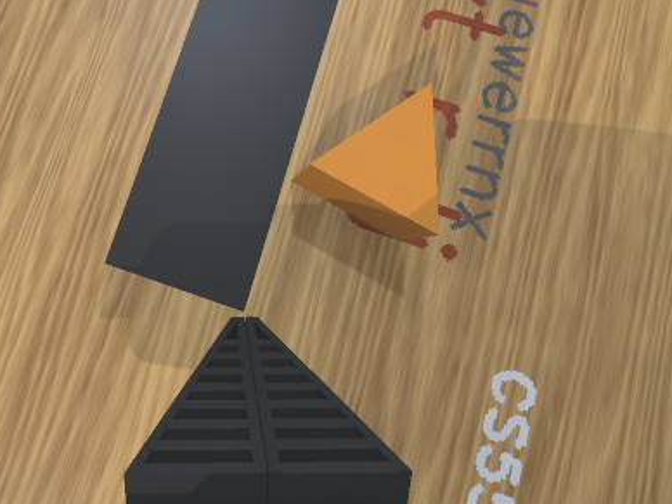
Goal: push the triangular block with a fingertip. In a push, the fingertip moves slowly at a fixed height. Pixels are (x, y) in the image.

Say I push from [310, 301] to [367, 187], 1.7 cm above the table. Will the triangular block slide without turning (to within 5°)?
Yes
